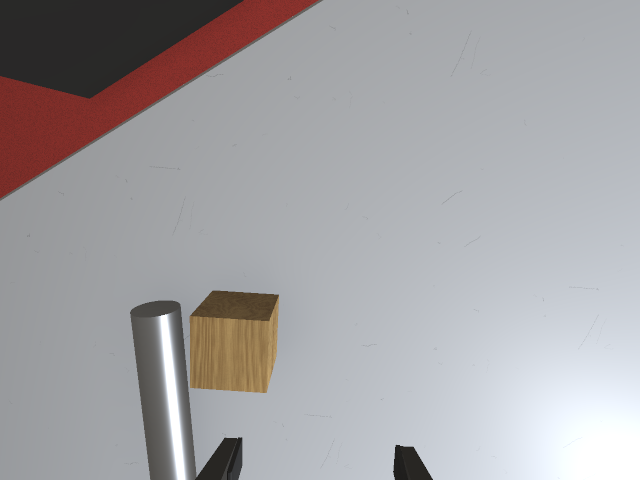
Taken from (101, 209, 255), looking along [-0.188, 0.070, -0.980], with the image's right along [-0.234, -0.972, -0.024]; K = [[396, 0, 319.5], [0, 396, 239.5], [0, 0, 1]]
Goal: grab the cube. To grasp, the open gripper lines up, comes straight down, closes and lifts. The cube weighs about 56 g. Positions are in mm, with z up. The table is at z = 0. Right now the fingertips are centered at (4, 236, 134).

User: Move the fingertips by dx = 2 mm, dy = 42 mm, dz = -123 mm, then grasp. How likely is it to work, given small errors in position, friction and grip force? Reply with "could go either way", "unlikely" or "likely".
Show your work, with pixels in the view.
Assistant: Open fingertips: (221, 326) and (301, 330)
Their height above the table: 11 mm
Way in: a finger hits the cube at (203, 358).
Answer: unlikely

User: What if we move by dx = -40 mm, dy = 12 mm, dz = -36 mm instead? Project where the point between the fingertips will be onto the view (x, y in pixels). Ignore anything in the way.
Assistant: (315, 477)

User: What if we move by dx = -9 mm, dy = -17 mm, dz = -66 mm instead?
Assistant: (357, 368)

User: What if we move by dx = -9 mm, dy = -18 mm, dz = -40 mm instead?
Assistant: (363, 398)

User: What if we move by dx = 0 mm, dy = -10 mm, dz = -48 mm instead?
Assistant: (341, 375)

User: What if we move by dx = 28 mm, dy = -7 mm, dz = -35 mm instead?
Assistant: (321, 333)

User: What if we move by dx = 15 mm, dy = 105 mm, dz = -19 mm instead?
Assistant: (61, 437)

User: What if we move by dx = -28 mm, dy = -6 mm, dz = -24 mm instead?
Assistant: (348, 466)
